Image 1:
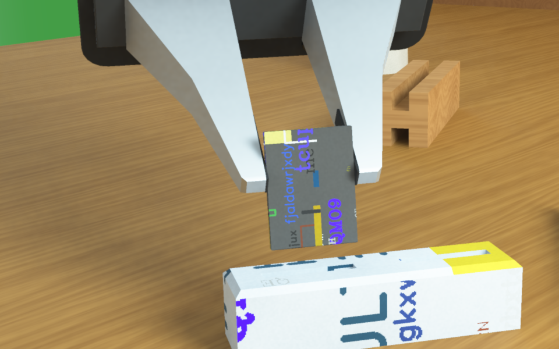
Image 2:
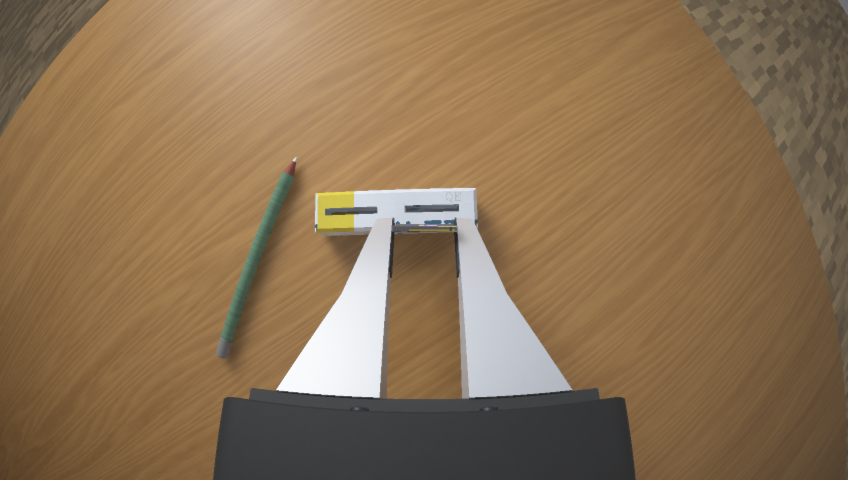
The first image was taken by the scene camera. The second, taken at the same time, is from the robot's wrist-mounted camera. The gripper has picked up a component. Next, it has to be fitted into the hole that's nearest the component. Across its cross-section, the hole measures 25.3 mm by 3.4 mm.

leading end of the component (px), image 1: [314, 245]
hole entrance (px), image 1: [308, 270]
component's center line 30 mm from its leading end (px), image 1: [307, 136]
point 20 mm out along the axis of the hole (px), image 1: [307, 198]
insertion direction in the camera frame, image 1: [0.03, 0.97, 0.26]
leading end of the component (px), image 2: [424, 226]
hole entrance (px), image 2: [431, 208]
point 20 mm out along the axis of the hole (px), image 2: [432, 200]
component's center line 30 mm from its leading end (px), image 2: [424, 228]
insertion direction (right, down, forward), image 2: [0.00, 0.07, 1.00]
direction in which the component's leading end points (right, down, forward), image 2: [0.00, -0.07, 1.00]
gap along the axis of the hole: 4 mm
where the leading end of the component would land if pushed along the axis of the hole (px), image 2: [424, 227]
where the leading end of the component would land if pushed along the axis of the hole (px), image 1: [314, 258]
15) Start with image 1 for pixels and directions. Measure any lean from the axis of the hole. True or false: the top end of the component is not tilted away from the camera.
False
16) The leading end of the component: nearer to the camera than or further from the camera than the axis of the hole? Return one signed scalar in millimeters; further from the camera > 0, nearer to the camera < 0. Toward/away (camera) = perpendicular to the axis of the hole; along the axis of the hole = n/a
+9
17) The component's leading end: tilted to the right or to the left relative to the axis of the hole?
right
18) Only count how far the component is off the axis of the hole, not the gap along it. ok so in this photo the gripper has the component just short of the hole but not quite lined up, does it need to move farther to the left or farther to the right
farther to the left
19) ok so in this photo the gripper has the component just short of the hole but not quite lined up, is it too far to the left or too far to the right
too far to the right
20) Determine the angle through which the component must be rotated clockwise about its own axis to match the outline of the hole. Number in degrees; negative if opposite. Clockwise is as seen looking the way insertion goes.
-2
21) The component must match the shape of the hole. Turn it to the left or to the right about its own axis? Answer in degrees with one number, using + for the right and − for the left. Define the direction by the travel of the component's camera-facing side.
+2
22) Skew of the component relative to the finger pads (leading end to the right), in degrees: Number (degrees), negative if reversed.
0
